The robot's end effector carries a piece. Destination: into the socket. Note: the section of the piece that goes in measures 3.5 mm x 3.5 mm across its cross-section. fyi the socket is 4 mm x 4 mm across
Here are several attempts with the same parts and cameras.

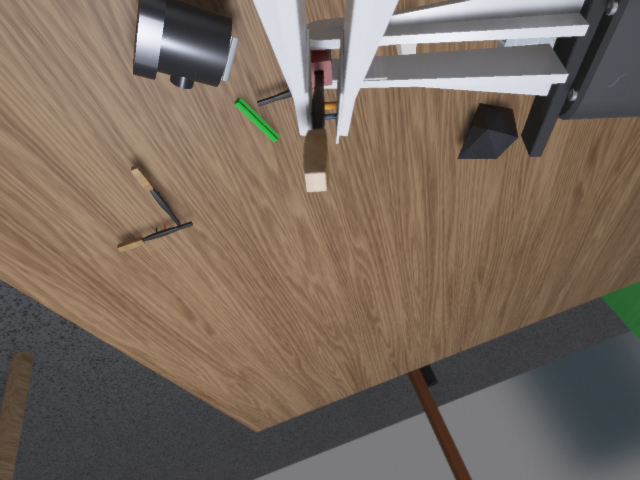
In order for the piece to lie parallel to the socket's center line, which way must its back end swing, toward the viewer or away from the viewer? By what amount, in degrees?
Away, 11°

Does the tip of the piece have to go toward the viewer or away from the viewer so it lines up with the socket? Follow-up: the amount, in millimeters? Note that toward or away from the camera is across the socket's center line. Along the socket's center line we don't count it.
Toward, 1.0 mm

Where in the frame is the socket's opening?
[319, 74]

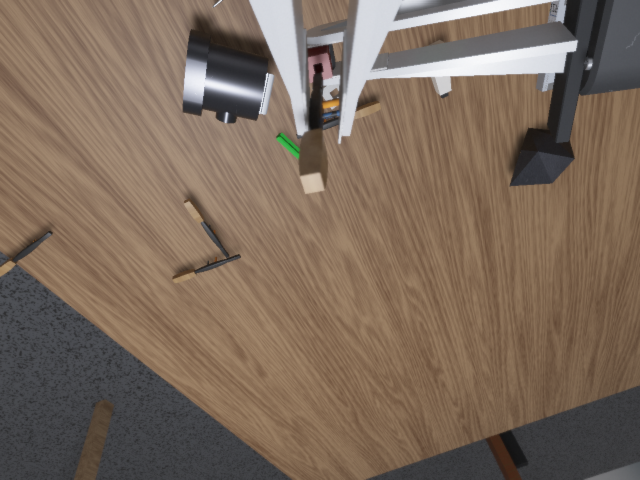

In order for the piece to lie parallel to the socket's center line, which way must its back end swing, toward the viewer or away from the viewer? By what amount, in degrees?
0°

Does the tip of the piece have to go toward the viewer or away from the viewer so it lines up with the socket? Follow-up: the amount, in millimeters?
Away, 0.1 mm

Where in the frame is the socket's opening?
[318, 68]

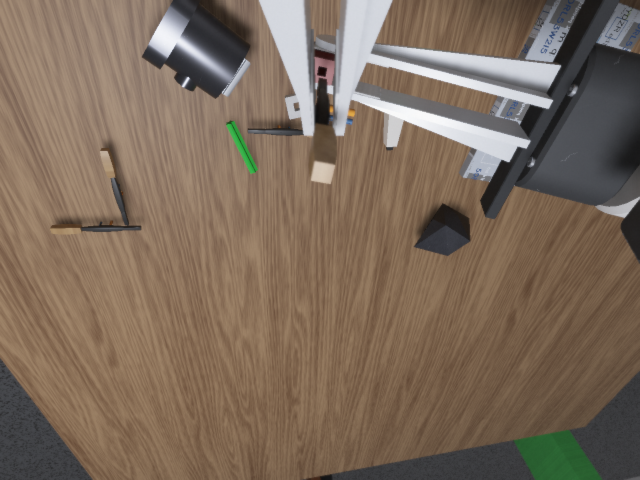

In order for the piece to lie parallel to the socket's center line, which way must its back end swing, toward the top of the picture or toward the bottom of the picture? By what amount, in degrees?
0°

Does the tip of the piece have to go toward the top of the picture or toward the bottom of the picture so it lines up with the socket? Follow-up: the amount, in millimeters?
Up, 0.1 mm

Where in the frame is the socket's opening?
[322, 71]

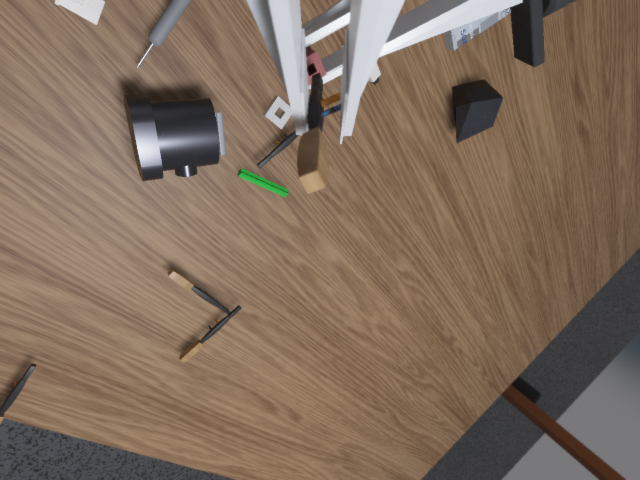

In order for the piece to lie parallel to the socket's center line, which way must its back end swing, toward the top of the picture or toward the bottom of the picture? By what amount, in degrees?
Up, 6°

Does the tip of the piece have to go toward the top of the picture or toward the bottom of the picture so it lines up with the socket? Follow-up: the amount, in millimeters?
Up, 1.5 mm

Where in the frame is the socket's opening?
[311, 69]

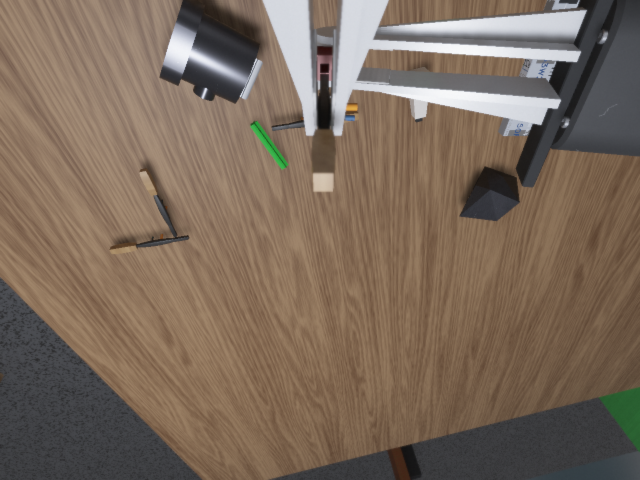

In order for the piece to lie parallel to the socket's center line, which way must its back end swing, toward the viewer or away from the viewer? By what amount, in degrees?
0°

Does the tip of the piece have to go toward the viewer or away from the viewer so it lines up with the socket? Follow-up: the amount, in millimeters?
0.0 mm

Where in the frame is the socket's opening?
[324, 68]

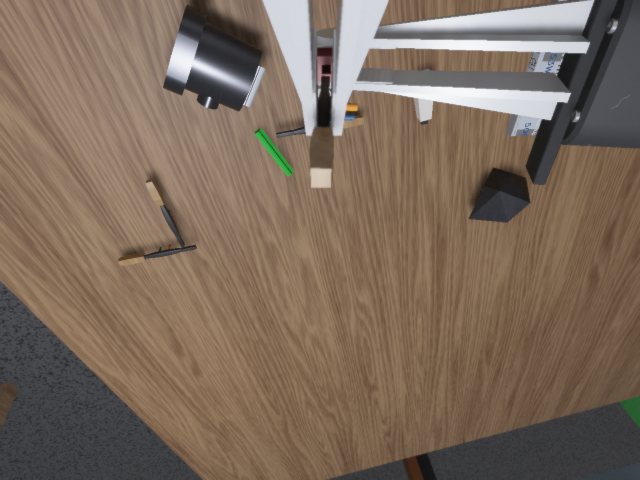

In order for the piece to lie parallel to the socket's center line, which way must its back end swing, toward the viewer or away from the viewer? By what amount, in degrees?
0°

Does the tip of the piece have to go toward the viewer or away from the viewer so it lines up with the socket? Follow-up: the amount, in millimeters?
Toward, 1.5 mm

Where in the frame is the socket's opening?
[326, 69]

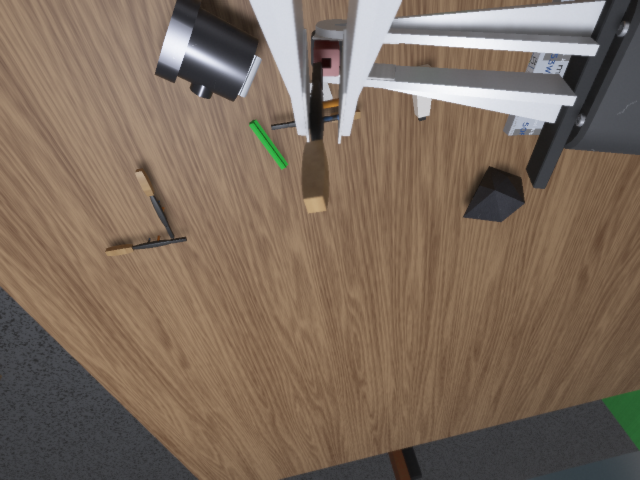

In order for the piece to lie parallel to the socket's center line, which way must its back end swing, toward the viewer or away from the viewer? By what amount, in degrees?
Toward, 9°

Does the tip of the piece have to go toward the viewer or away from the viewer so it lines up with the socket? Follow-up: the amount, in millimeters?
0.0 mm

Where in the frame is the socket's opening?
[326, 63]

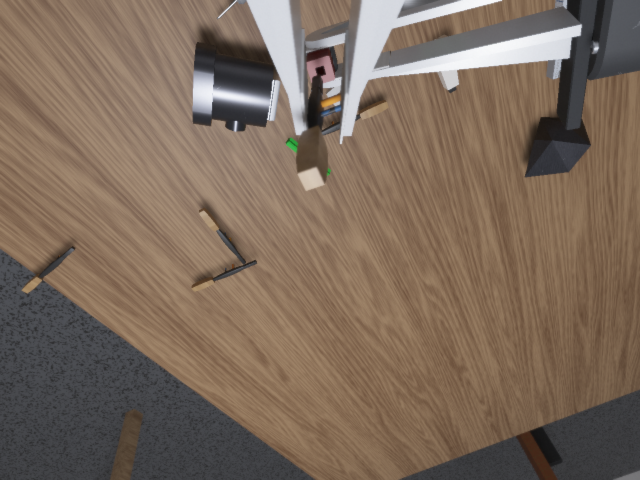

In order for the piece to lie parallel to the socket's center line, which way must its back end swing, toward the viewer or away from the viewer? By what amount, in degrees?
Away, 1°

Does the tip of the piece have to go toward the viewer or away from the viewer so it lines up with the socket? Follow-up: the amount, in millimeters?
Away, 0.6 mm

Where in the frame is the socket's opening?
[320, 71]
